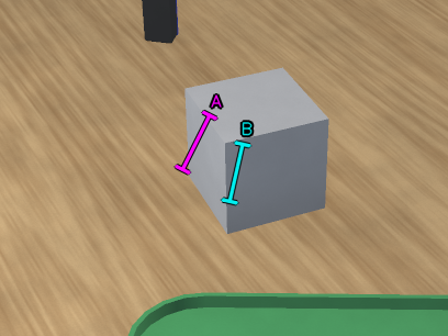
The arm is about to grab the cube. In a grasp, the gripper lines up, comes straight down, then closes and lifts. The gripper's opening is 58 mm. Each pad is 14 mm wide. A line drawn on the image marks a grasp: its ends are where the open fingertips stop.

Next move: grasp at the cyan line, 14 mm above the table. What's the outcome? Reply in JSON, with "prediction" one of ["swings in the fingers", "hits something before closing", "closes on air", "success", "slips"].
{"prediction": "hits something before closing"}
